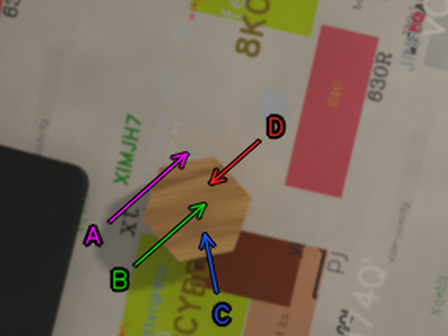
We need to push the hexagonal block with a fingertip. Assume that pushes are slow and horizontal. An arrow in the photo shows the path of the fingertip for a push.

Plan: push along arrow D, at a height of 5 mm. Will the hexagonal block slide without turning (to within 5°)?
No.
